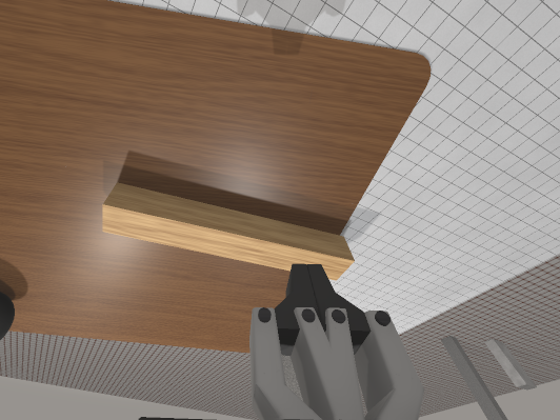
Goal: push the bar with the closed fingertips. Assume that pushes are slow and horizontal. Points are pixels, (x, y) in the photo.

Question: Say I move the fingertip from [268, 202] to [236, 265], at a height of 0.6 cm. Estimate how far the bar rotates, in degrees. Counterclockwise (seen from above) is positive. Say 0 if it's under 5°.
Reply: -35
